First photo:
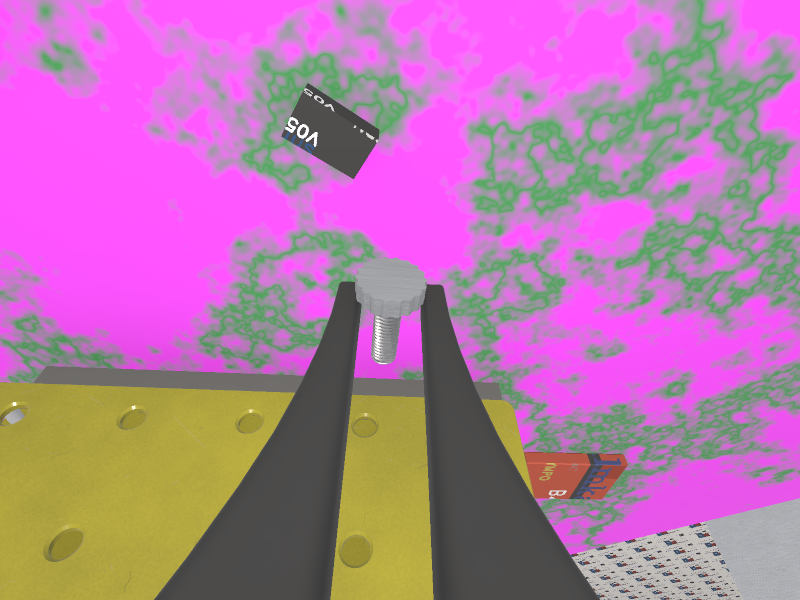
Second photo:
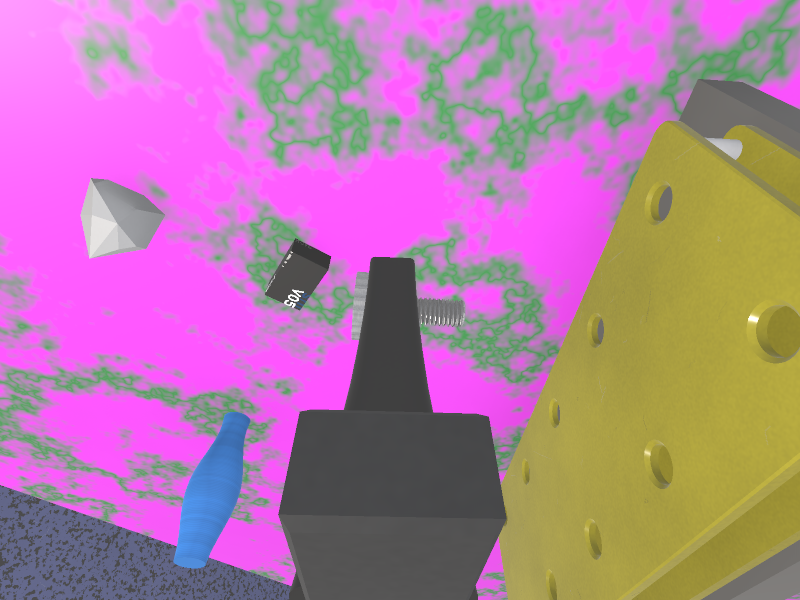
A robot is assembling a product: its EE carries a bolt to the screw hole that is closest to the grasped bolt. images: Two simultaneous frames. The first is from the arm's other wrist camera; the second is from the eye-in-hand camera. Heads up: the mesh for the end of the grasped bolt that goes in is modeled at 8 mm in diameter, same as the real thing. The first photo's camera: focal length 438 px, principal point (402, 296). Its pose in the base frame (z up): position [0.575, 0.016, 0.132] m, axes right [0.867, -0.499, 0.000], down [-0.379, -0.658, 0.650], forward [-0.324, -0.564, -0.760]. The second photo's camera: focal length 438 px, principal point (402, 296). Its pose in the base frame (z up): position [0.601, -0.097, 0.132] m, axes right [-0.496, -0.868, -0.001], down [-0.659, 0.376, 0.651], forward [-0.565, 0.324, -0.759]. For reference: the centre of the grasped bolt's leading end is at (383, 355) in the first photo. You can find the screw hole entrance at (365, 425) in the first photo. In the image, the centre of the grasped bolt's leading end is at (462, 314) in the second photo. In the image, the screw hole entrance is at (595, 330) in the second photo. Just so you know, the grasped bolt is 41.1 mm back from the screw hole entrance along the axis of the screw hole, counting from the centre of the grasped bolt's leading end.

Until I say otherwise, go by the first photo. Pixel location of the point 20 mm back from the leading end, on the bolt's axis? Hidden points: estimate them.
(388, 308)
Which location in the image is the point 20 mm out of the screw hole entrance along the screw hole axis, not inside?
(365, 392)
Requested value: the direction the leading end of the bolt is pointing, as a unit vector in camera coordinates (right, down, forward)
[-0.10, 0.76, 0.65]
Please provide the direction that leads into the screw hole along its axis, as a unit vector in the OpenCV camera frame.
[-0.06, 0.76, 0.65]
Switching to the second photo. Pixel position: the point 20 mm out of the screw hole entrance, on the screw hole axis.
(529, 327)
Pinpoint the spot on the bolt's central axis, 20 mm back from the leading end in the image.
(392, 308)
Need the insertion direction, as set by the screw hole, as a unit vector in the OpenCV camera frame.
[1.00, 0.05, 0.04]
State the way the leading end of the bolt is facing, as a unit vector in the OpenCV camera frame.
[0.99, 0.08, 0.06]
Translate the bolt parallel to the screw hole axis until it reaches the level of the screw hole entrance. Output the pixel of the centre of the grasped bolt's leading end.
(604, 320)
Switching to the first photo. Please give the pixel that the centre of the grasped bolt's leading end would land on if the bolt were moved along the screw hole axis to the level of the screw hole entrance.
(380, 429)
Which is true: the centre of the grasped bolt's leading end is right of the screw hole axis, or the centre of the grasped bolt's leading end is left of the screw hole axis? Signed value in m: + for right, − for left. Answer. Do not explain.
0.0056
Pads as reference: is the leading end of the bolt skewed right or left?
left
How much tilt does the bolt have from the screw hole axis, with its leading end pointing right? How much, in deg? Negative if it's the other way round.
-2.3
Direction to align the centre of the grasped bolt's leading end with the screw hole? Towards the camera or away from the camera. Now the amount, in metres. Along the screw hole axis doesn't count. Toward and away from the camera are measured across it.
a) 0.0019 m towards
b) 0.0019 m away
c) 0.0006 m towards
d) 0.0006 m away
b
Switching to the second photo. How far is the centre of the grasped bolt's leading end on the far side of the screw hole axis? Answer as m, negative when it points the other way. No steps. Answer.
-0.0052
